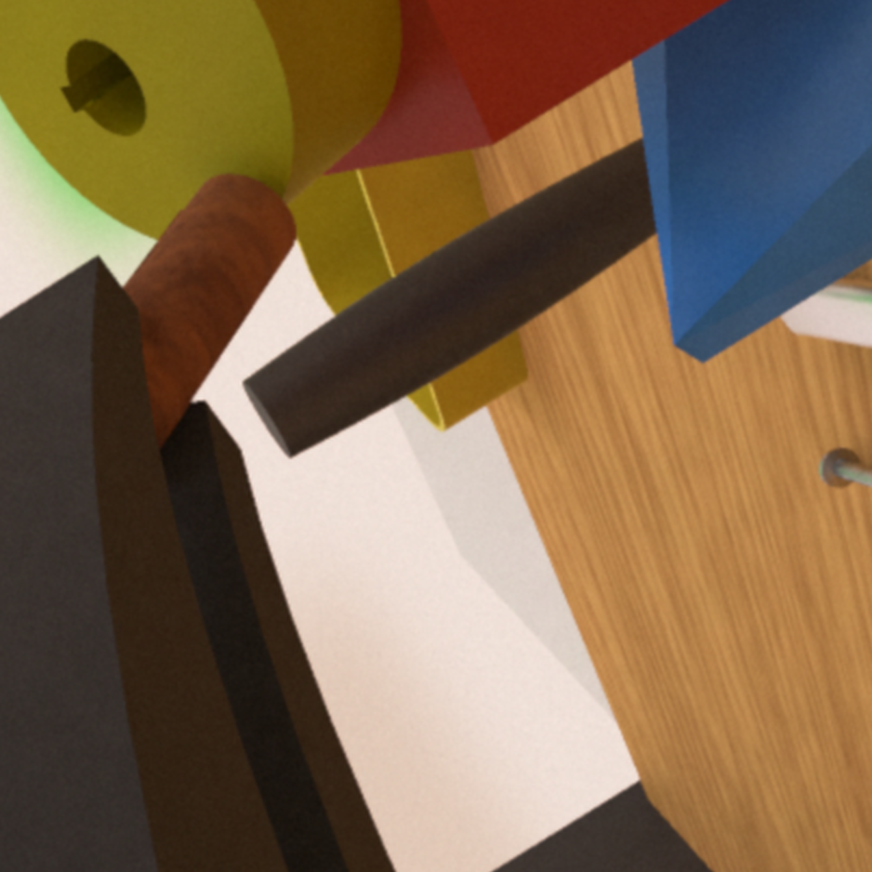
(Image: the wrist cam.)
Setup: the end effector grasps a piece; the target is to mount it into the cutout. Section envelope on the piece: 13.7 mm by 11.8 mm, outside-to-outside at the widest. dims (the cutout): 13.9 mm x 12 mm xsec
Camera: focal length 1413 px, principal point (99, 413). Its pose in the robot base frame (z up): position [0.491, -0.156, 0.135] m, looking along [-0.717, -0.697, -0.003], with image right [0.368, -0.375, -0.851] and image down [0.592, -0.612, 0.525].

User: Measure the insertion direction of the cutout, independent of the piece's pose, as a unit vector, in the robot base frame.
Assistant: [-0.43, -0.19, -0.89]
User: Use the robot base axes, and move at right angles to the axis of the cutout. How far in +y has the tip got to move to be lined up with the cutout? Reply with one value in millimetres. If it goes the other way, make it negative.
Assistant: 11.3
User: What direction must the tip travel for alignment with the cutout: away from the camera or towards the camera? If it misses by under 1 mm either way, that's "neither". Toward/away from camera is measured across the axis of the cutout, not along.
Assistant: away
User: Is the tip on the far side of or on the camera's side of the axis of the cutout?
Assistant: camera's side
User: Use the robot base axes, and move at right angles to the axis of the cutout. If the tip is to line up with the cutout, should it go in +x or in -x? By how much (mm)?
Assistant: 17.9 mm -x
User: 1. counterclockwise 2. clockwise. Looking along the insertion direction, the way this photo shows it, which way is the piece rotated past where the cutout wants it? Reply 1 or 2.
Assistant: 2
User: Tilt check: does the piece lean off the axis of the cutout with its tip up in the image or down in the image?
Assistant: up
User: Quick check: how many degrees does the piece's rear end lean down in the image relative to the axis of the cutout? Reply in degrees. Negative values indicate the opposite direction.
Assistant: 9.3
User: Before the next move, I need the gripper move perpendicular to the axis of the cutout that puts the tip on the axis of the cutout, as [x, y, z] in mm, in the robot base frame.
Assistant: [-17.9, 11.3, 6.2]
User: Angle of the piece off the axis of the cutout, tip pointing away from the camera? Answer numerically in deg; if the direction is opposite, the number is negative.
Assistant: 9.7
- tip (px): (247, 217)
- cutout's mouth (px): (105, 88)
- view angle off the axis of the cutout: 55.6°
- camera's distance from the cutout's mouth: 16.1 cm
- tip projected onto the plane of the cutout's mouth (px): (255, 210)
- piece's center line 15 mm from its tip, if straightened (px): (156, 296)
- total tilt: 13.4°
